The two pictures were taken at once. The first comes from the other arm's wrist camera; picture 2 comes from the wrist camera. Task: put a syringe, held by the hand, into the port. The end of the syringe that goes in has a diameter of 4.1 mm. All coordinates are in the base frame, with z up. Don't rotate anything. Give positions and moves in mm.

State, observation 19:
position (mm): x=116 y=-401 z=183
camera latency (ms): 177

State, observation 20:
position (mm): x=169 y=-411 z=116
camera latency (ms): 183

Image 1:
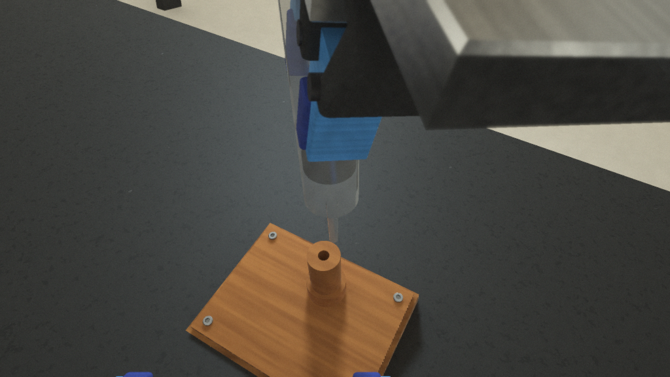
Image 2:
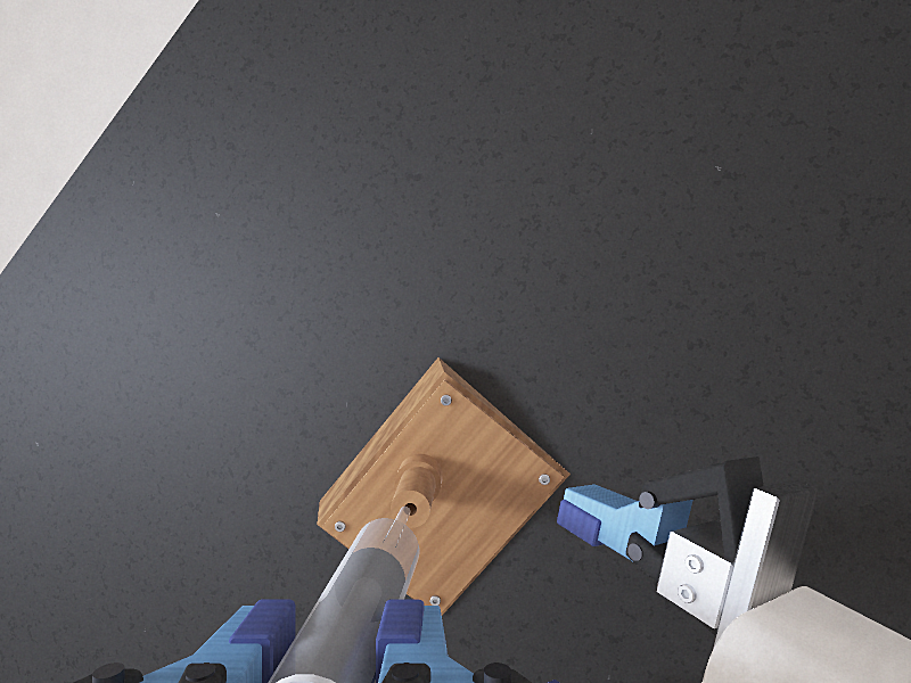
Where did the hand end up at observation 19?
x=116 y=-401 z=183
